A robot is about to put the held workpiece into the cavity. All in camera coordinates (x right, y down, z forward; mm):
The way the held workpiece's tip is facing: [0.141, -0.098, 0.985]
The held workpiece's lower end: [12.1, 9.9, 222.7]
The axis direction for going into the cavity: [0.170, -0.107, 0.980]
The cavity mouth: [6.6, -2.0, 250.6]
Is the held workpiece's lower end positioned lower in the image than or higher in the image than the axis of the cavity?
lower
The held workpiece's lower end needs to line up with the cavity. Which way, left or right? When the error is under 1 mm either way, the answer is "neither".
left
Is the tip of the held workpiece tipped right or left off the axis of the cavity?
left
